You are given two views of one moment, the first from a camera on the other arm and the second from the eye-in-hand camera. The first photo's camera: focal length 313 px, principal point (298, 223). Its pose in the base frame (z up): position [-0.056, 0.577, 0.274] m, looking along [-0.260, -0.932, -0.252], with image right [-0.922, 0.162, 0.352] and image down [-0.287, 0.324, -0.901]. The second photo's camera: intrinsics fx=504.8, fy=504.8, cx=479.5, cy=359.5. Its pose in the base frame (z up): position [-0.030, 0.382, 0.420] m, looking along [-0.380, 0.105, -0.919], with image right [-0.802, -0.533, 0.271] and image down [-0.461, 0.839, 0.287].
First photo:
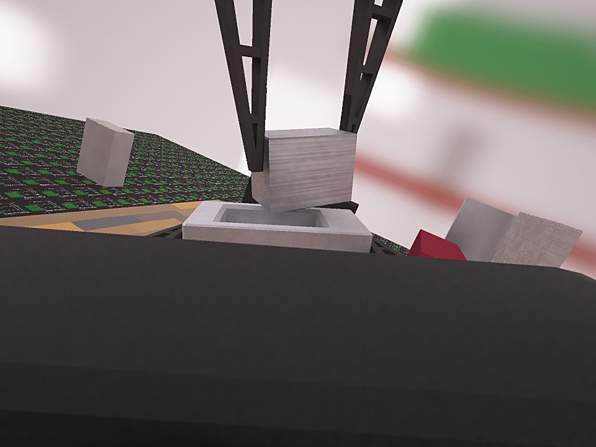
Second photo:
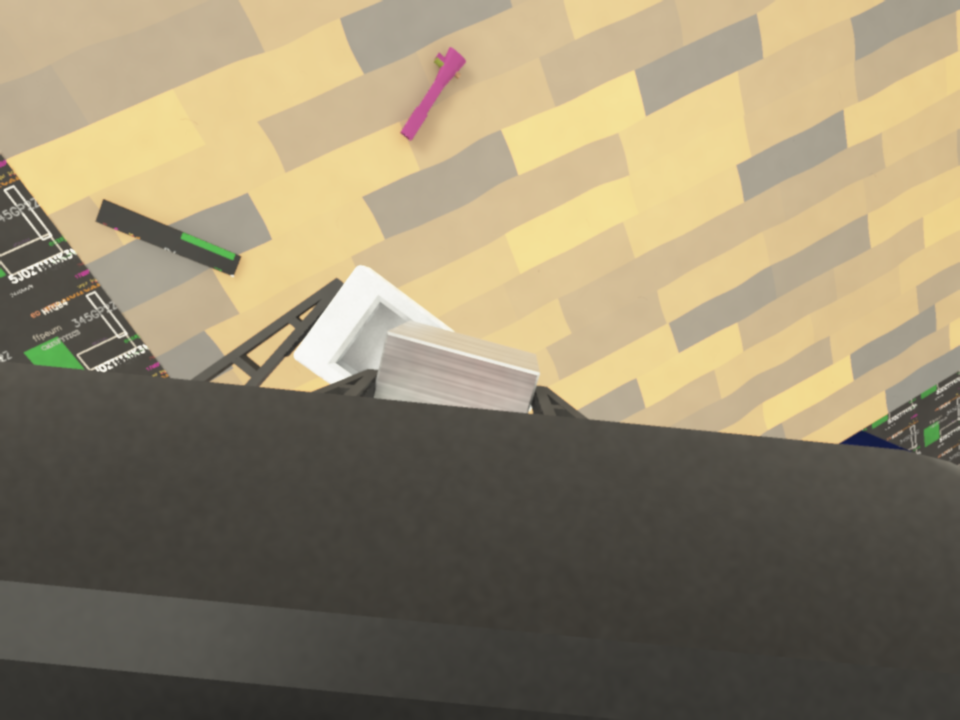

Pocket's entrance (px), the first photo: (272, 214)
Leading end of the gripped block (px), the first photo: (301, 199)
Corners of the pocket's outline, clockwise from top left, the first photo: (226, 204), (317, 210), (325, 226), (217, 220)
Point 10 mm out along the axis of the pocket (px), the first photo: (273, 196)
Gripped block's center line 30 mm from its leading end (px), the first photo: (302, 145)
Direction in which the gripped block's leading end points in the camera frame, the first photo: [-0.02, 0.91, 0.40]
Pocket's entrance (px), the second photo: (410, 372)
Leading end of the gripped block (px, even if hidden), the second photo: (464, 370)
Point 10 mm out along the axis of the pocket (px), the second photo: (408, 376)
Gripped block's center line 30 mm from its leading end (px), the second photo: (454, 389)
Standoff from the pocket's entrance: 5.9 mm
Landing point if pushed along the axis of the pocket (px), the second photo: (464, 368)
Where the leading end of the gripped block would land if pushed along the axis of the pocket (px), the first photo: (300, 209)

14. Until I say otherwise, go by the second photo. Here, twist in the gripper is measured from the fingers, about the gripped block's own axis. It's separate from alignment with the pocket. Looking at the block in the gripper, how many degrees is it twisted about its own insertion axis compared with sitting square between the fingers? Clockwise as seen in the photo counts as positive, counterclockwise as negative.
9°

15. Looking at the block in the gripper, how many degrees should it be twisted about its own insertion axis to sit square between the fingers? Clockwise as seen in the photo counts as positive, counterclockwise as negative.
-9°

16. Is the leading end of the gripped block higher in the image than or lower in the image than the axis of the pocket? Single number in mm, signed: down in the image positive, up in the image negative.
-1.2

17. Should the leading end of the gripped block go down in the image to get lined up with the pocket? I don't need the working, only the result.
Yes

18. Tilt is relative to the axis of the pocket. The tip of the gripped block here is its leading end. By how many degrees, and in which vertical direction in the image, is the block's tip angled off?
2° up

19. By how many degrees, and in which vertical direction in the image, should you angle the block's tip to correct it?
2° down

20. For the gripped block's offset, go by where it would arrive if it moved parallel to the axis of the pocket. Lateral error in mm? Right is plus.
21.0 mm

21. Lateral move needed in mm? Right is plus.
-21.0 mm

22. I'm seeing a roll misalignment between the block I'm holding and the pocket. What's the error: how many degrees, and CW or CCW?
22° CCW

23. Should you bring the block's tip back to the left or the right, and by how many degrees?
The left, 7°

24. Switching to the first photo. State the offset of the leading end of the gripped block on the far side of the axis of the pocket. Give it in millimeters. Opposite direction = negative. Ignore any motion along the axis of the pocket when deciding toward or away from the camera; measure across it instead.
14.7

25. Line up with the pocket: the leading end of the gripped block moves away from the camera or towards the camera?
Towards
